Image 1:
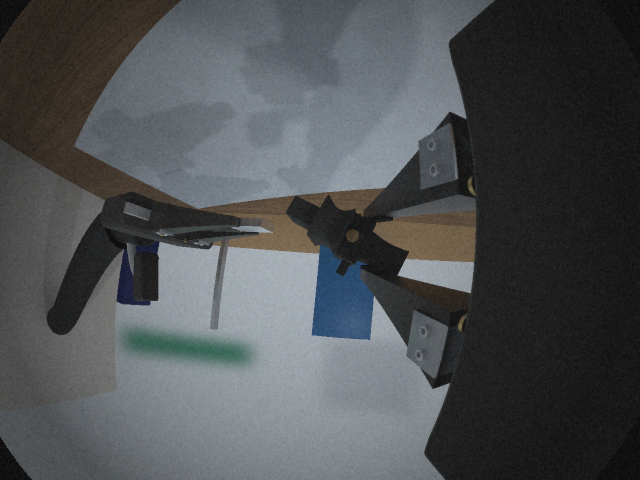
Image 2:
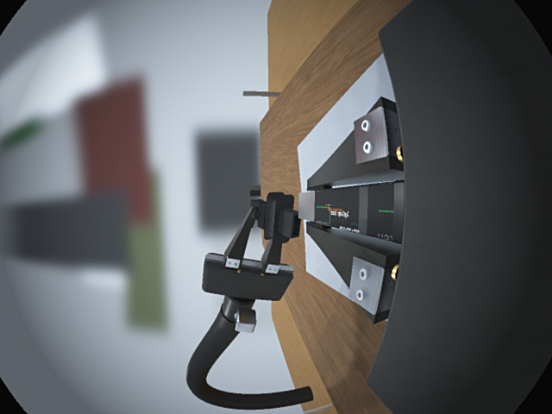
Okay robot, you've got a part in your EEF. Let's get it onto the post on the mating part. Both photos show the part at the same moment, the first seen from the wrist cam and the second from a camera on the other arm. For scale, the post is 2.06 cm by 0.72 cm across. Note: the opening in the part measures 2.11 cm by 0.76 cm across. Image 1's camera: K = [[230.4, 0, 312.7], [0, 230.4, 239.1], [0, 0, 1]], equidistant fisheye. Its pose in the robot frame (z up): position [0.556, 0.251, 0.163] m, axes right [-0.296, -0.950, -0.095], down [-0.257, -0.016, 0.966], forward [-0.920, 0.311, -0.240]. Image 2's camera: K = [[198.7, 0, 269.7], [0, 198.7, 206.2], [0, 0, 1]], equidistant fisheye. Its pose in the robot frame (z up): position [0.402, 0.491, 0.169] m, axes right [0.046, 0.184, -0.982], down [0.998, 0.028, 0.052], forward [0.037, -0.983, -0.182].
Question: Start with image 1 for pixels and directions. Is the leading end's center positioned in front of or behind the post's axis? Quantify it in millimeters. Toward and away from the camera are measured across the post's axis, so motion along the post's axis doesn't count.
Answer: In front, 17.6 mm
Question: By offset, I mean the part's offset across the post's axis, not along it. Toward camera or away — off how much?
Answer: 17.6 mm toward the camera.
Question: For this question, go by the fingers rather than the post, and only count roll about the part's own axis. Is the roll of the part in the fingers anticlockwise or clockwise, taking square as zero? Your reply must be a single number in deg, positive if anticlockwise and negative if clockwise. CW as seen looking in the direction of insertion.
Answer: -11
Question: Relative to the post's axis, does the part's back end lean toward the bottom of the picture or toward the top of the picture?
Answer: Down
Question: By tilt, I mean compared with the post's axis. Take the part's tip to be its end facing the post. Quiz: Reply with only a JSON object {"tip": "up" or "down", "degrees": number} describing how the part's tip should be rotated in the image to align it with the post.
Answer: {"tip": "down", "degrees": 26}
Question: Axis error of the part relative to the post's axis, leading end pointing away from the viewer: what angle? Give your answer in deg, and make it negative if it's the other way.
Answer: -5
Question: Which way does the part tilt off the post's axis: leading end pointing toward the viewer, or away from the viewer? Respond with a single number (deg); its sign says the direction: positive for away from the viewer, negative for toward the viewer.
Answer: -5
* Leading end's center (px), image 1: (294, 209)
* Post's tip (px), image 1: (267, 225)
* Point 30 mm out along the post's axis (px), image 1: (304, 226)
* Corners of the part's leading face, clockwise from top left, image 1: (295, 195), (302, 207), (293, 222), (285, 212)
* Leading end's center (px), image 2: (296, 225)
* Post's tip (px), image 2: (302, 205)
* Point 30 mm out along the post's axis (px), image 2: (291, 204)
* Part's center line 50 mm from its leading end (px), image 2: (267, 213)
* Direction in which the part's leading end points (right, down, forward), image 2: [0.58, 0.22, -0.78]
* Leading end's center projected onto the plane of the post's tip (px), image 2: (308, 229)
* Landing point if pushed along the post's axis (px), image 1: (255, 210)
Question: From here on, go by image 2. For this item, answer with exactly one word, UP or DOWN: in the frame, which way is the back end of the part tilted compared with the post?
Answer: UP
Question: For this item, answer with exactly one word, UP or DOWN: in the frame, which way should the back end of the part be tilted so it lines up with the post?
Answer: DOWN
